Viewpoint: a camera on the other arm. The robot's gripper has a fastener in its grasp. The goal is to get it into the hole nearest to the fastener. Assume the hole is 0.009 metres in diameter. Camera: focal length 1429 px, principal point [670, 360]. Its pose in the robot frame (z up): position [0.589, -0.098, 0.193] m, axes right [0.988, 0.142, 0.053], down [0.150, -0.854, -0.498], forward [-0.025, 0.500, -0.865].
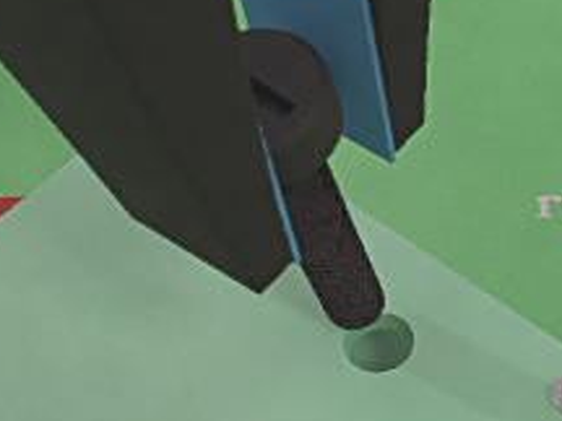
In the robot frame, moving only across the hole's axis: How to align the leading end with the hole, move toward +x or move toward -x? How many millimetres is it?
+x, 3.4 mm
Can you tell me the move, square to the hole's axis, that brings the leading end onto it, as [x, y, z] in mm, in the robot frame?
[3.4, -3.2, 0.0]
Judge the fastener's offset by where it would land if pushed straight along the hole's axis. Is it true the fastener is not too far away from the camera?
No
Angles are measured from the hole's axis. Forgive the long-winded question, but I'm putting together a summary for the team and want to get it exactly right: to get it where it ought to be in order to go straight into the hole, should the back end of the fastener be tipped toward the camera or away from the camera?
Away
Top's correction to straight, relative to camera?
4.5° away from the camera.
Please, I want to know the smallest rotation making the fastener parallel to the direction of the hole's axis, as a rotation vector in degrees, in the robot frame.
[-6, 3, 0]
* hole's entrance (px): [379, 342]
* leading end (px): [355, 303]
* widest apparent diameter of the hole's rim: 71 px
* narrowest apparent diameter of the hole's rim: 59 px
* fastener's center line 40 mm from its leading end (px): [271, 131]
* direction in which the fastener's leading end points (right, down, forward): [0.01, 0.41, 0.91]
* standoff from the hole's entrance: 3.3 mm
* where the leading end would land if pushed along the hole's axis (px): [359, 317]
